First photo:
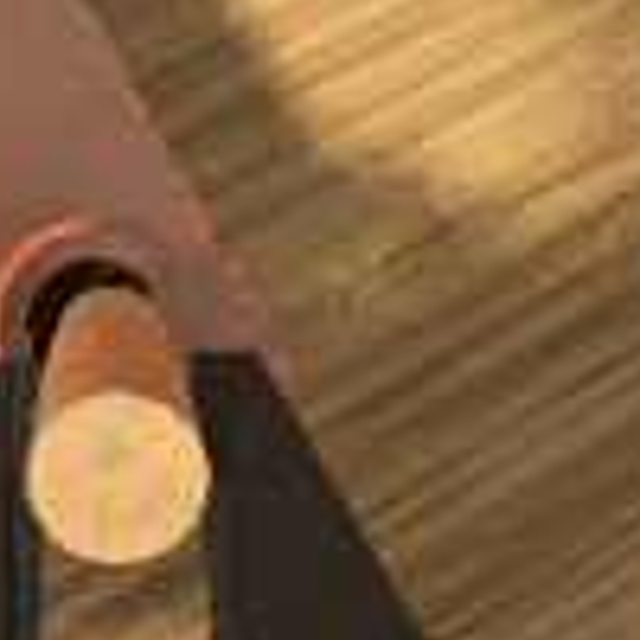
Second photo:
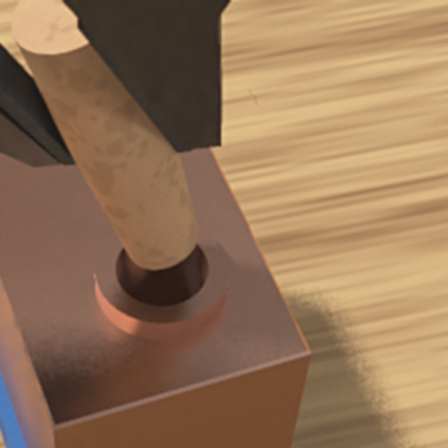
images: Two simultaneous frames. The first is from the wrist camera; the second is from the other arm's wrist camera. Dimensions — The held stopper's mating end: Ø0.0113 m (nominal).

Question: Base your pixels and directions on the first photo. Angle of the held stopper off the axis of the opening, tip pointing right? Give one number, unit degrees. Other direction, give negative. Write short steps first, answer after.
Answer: Tip at (111, 338)
30 mm back along its center line: (117, 456)
If it were straight, that would be at (239, 437)
The difference has a component of 117.7 px left
At about 13.75 px/mm, that's 117.7 / 13.75 = 8.6 mm
Its tail end leans asin(8.6 / 30) = 17° that way, so its tip points right
Final answer: 17

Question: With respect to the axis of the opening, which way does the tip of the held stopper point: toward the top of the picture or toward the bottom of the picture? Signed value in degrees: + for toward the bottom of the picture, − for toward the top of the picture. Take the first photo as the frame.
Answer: -1

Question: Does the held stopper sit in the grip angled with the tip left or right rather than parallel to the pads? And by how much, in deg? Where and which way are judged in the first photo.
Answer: 0 degrees
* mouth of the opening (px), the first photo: (92, 323)
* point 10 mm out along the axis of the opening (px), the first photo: (127, 351)
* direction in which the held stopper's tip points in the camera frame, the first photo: [-0.12, -0.33, 0.94]
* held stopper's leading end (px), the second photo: (162, 239)
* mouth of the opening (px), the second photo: (161, 268)
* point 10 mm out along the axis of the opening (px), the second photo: (163, 213)
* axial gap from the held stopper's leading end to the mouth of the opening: 5.5 mm
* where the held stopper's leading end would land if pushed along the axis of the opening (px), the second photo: (161, 268)
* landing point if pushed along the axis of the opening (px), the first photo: (91, 323)
